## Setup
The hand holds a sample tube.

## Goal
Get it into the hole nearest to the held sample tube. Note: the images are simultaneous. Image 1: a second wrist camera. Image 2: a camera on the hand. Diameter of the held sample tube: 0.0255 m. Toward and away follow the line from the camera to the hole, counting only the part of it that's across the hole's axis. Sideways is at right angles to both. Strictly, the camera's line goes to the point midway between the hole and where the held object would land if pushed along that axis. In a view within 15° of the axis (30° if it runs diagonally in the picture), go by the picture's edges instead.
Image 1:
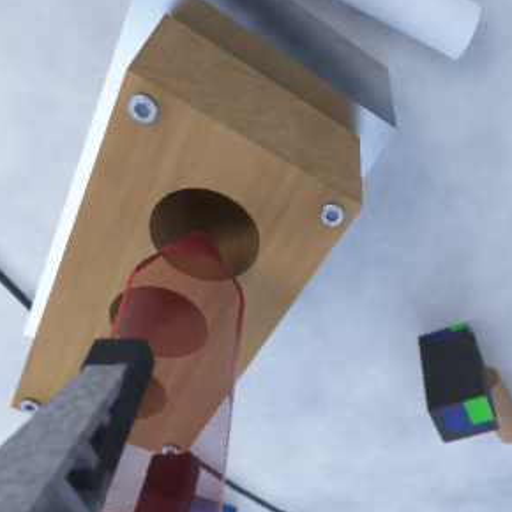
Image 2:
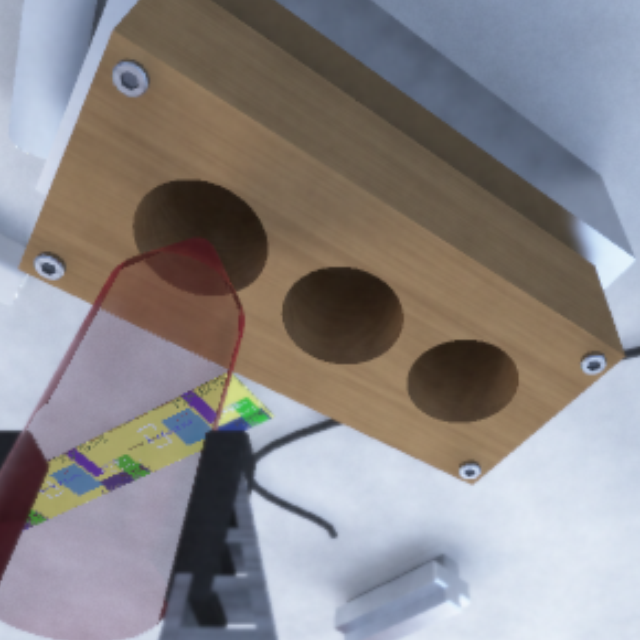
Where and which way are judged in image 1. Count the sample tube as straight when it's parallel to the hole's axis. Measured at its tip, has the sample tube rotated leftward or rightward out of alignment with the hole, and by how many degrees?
Leftward, 2°

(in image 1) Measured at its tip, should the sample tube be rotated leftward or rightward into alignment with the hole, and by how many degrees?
Rightward, 2°

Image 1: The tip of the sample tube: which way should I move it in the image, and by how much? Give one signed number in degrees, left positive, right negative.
-2°

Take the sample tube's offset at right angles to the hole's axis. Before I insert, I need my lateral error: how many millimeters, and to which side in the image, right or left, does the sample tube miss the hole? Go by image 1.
1.1 mm, left

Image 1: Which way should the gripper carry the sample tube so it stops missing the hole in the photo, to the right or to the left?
It should carry it to the right.

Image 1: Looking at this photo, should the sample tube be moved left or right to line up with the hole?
It should be moved right.
